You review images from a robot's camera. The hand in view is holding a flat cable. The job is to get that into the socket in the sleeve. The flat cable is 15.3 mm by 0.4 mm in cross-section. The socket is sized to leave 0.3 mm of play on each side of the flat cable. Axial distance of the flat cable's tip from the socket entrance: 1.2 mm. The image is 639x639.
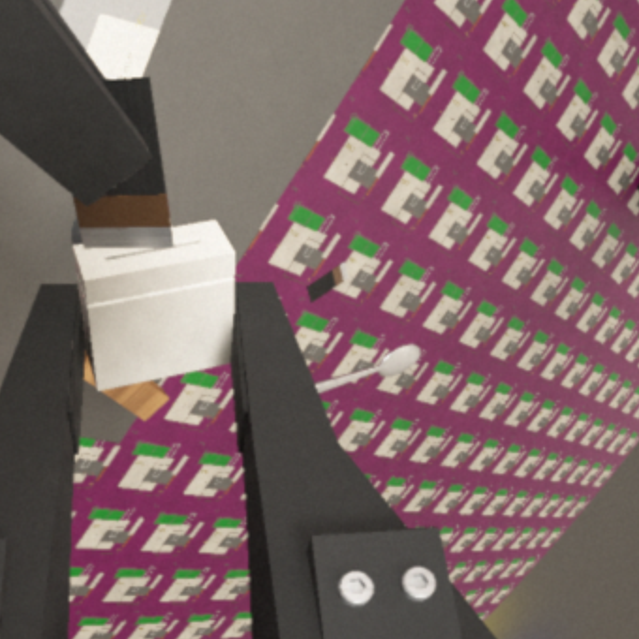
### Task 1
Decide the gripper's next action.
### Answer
Tilt the flat cable's rear end 5 degrees to the right, pivoting on its leading end. Roll it 25 degrees anticlockwise, as seen from its rear end. Move the flat cable 4.0 mm to the right and 0.9 mm away from the viewer. Then slide it straight in.
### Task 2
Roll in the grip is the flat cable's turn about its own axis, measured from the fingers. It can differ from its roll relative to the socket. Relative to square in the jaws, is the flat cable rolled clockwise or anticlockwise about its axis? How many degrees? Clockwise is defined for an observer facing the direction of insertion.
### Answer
clockwise, 25 degrees
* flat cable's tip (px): x=128, y=247
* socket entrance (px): x=152, y=248
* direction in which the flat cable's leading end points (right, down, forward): [0.13, 0.79, 0.60]
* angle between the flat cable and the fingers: 27 degrees
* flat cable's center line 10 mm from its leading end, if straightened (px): x=124, y=195
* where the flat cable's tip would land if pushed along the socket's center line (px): x=129, y=253
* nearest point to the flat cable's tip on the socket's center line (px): x=152, y=242
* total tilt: 5 degrees
